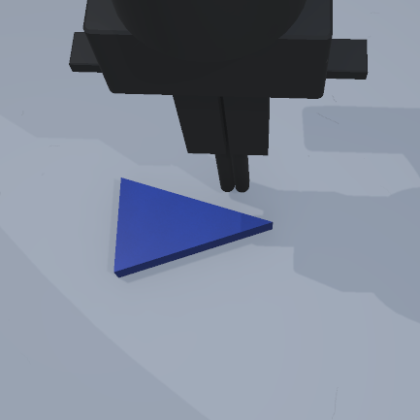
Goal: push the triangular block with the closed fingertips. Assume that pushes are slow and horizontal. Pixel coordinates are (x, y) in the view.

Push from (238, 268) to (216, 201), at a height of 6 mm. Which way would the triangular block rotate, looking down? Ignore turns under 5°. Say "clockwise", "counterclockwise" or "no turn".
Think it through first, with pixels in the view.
In the view, it goes mostly up.
The center of mass is at (170, 226).
The push's line passes right of the center of mass.
Pushing up, right of the center of mass, turns it counterclockwise.
Answer: counterclockwise
